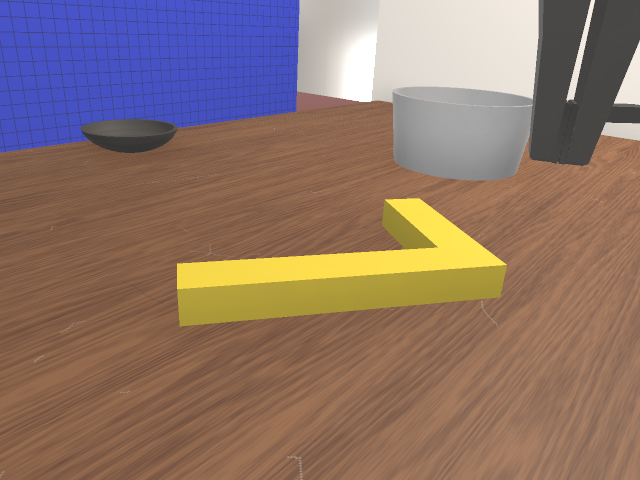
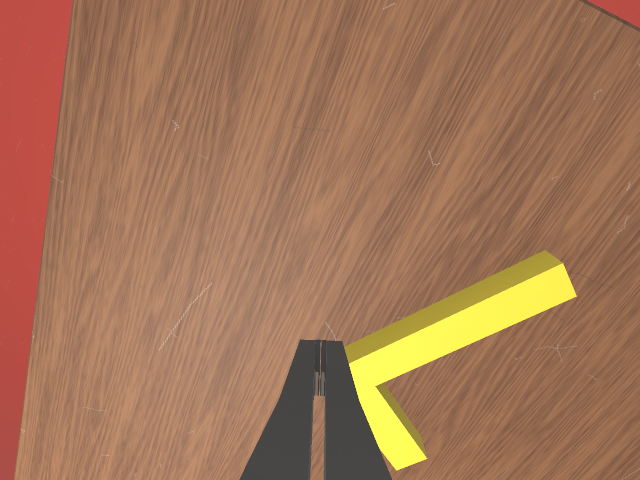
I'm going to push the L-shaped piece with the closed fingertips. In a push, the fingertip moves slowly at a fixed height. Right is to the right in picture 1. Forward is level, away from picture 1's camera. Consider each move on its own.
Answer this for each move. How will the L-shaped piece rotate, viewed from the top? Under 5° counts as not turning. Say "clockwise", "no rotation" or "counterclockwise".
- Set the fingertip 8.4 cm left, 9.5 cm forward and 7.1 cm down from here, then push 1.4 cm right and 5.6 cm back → counterclockwise
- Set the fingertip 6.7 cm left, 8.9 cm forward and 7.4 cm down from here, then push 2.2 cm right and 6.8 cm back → counterclockwise
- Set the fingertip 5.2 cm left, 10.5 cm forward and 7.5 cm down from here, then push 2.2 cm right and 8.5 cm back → counterclockwise
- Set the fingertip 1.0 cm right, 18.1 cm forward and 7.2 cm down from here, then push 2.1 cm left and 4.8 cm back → no rotation
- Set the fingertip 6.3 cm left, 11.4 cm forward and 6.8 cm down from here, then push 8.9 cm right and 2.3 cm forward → clockwise
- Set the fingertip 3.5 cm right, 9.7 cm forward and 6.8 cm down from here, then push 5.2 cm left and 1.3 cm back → no rotation
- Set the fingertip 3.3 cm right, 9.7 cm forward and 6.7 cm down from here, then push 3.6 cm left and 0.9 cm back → no rotation
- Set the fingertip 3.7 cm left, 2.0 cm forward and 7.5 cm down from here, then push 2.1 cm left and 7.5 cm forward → clockwise
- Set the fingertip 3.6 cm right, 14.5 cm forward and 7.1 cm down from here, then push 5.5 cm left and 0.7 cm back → counterclockwise
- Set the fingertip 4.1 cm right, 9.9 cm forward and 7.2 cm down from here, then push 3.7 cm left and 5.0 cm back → clockwise
